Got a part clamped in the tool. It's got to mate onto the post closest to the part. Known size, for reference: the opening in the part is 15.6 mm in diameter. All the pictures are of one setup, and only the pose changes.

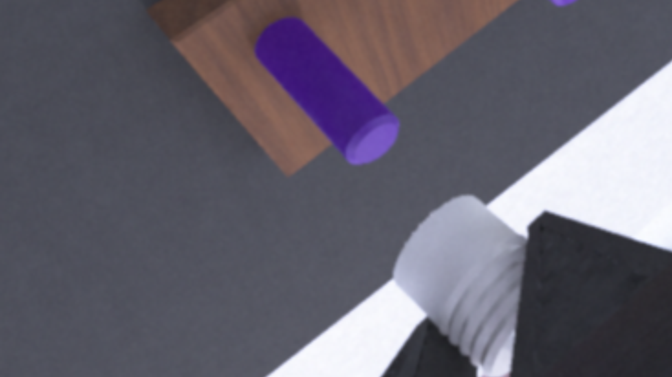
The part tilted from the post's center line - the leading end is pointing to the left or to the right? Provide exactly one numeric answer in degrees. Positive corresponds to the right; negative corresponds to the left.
-5
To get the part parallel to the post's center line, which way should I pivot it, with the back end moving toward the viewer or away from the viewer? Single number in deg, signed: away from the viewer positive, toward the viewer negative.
4
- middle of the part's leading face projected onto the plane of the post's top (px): (355, 151)
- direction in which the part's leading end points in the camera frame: [-0.72, -0.54, 0.43]
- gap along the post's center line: 29.4 mm

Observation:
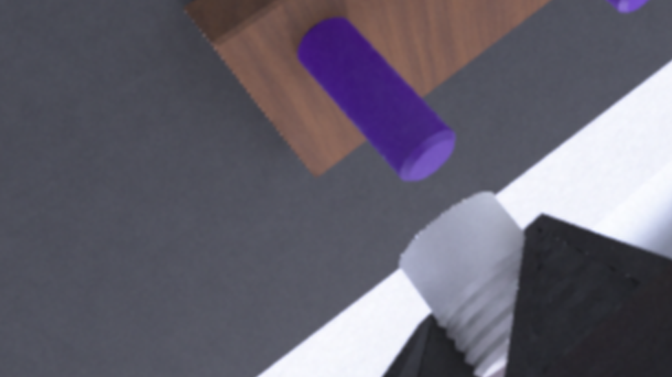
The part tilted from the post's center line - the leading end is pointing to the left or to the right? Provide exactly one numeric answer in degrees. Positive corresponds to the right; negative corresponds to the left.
3
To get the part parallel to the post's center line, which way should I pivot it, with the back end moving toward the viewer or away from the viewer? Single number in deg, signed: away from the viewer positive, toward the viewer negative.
-1
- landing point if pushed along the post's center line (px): (406, 183)
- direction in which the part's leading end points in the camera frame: [-0.62, -0.71, 0.33]
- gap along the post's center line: 14.1 mm

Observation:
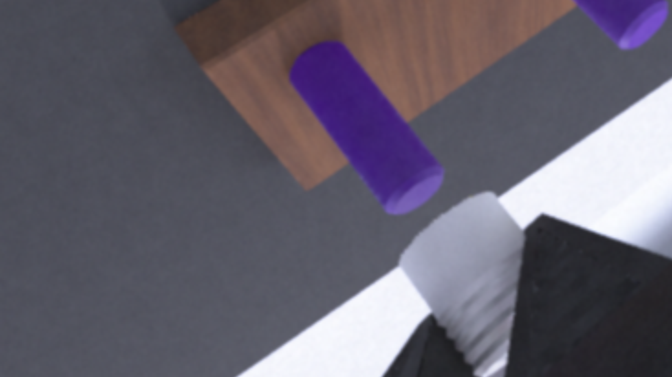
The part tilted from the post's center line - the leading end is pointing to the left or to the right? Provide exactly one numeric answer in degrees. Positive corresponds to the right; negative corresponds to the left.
0
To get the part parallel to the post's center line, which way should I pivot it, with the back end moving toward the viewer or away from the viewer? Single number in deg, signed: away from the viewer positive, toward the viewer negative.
0
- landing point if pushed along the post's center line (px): (419, 194)
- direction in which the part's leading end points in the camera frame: [-0.62, -0.72, 0.32]
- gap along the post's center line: 10.0 mm

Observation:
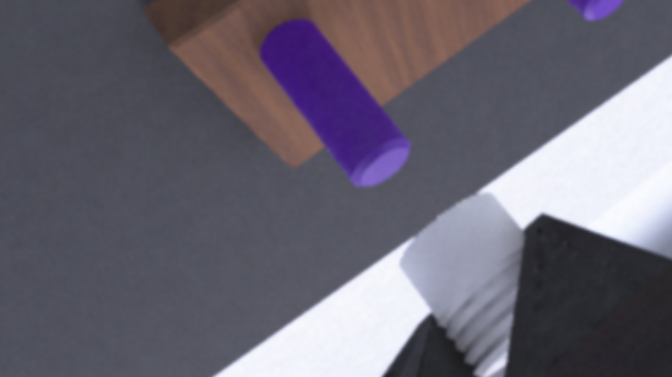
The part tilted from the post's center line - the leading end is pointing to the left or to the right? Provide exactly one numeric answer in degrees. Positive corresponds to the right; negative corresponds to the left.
0
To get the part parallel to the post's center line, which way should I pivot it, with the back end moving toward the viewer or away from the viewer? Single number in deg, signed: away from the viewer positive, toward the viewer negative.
0
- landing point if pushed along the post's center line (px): (392, 160)
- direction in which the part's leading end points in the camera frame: [-0.62, -0.71, 0.33]
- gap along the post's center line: 20.1 mm
